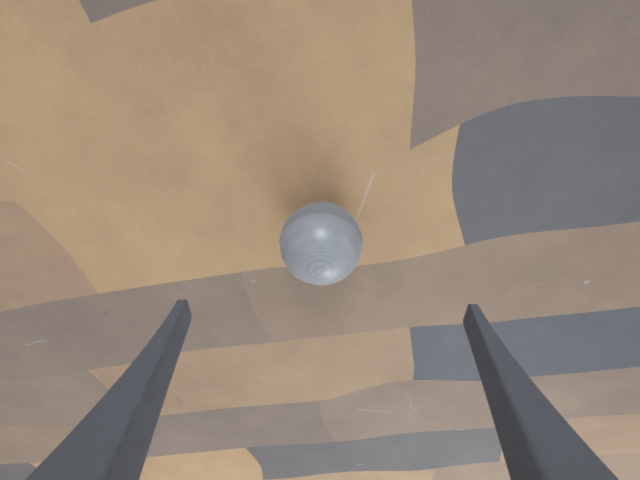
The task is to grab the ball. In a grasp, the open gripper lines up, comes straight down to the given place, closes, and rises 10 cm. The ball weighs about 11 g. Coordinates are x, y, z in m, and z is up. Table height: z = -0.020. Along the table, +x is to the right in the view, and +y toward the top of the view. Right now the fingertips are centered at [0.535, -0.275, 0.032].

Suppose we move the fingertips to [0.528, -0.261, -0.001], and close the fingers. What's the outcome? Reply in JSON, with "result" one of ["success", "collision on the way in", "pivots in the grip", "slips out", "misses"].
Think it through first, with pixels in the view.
Open fingertips: [188, 213] and [430, 216]
Their height above the table: 0.019 m
Way in: clear.
The fingers overlap it by 0.009 m from their tips.
They meet a corner or a slope.
That's too steep for friction to hold.
Answer: {"result": "slips out"}

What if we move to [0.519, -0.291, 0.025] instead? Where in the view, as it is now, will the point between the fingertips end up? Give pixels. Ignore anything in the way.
[283, 323]

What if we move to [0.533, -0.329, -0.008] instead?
[323, 322]

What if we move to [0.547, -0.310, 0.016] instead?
[356, 339]

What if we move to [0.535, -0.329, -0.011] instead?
[326, 318]
